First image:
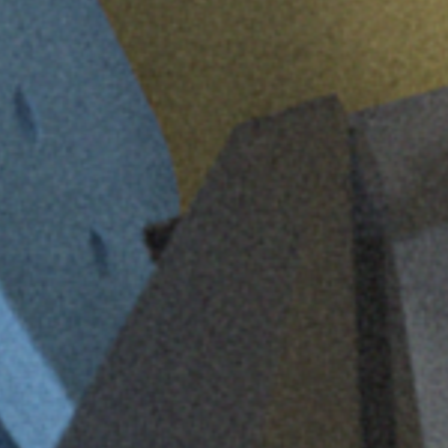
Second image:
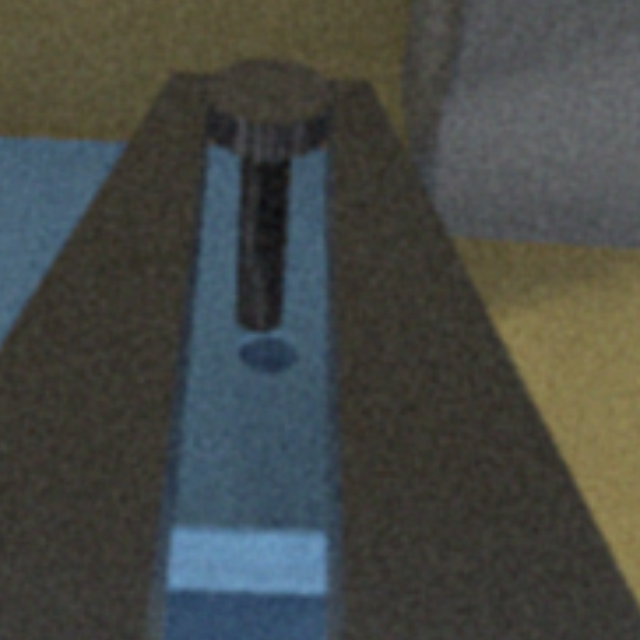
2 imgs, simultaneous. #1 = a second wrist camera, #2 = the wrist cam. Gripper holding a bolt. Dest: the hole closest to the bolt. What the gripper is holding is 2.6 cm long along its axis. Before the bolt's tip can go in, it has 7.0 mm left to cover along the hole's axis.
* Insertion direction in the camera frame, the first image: [-0.94, 0.27, 0.22]
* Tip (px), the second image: (258, 320)

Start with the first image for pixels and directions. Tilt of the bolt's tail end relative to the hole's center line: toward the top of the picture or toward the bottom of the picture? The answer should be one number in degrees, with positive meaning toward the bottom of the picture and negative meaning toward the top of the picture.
0

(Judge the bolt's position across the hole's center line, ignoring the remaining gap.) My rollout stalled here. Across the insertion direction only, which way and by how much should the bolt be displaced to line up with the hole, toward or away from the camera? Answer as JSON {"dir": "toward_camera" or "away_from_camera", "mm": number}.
{"dir": "away_from_camera", "mm": 4}

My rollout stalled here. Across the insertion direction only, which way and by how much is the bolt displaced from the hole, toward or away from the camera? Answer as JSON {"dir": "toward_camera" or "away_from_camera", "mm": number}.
{"dir": "toward_camera", "mm": 4}

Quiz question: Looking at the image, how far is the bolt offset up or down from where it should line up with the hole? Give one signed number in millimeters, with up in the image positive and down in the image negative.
-1 mm
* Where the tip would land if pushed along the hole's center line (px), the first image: (93, 262)
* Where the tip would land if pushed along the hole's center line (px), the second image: (255, 374)
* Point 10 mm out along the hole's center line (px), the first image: (182, 226)
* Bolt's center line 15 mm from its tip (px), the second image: (264, 195)
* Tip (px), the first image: (150, 245)
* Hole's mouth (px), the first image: (103, 250)
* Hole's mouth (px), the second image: (268, 350)
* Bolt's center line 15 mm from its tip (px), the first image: (274, 208)
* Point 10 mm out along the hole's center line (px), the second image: (273, 272)

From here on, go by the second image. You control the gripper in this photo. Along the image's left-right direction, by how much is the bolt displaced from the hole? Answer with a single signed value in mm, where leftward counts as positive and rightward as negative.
+1 mm

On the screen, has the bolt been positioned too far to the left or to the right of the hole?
It has been positioned too far to the left.
